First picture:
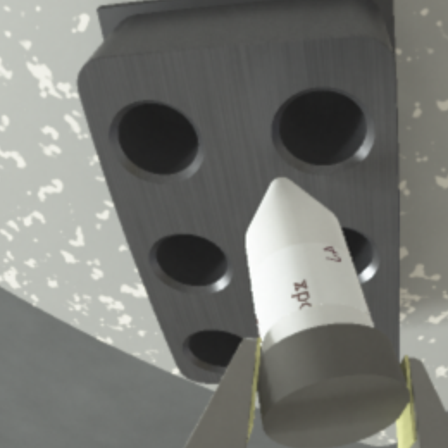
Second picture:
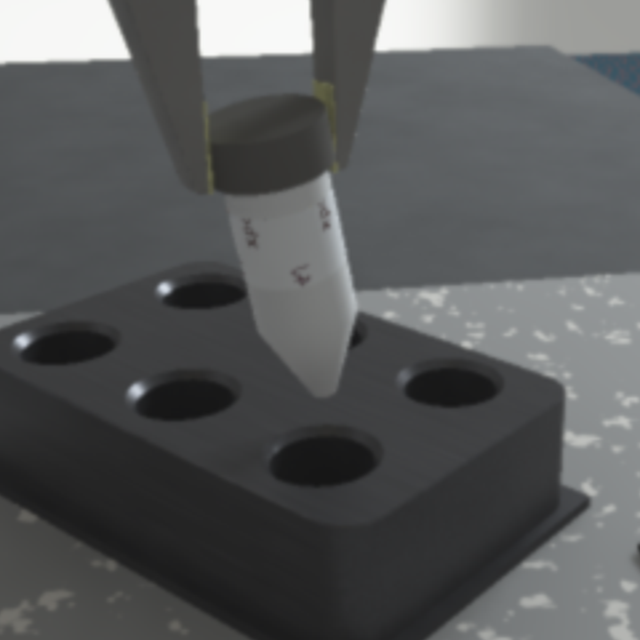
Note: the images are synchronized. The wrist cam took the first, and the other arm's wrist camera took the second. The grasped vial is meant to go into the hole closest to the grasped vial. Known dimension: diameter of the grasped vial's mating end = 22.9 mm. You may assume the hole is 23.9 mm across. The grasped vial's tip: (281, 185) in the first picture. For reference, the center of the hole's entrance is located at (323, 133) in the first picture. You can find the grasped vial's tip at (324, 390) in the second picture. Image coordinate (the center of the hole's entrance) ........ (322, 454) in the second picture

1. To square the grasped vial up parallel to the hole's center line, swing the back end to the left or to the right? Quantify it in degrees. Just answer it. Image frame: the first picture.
11° left
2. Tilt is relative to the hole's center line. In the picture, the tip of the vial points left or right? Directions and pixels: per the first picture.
left
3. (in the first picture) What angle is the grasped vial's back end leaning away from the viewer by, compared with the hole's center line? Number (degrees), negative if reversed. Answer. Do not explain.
1
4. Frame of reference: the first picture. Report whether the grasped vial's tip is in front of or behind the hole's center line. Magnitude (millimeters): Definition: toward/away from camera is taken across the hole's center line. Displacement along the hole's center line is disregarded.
12.4 mm behind
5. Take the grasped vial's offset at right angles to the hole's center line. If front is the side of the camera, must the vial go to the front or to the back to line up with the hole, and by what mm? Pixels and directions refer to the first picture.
To the front, 12.4 mm.
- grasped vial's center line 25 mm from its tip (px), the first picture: (296, 250)
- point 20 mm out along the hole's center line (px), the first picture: (323, 177)
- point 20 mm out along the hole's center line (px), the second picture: (320, 375)
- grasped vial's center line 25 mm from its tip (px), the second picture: (303, 300)
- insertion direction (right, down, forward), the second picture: [-0.04, 0.94, 0.34]
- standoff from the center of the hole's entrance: 7.8 mm
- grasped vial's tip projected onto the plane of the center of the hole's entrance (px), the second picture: (324, 419)
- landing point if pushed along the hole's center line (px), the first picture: (283, 169)
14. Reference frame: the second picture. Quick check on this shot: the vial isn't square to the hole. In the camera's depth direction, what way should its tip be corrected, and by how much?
Toward the camera, 6°
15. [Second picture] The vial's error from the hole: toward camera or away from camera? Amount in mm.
Away from camera, 16.2 mm.
